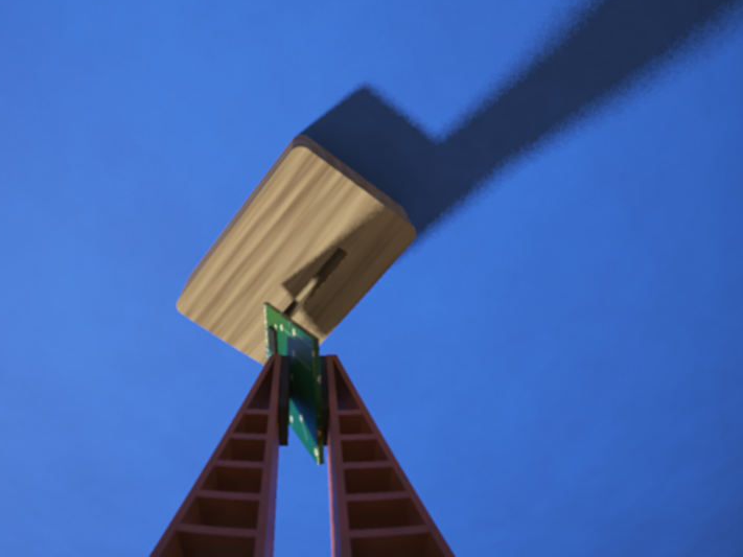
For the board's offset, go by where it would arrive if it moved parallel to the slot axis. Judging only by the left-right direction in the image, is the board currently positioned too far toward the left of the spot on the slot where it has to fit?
Yes

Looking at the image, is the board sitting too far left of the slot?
Yes

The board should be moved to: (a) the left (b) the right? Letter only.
b

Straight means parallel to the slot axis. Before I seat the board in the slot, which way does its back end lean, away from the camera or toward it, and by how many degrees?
Toward the camera, by 22 degrees.

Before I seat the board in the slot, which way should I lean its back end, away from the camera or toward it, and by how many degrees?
Away from the camera, by 22 degrees.

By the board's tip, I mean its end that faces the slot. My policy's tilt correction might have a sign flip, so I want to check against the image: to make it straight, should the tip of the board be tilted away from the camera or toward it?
The tip should be tilted toward the camera.

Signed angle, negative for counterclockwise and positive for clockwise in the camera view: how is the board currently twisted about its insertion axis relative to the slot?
-37°

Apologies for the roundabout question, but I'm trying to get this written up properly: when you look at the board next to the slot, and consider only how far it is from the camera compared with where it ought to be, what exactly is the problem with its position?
It's too far from the camera

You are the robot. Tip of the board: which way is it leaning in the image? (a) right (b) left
b

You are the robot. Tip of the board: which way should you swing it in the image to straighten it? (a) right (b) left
a

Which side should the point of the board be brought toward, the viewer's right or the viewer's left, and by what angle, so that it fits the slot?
The viewer's right, 15°
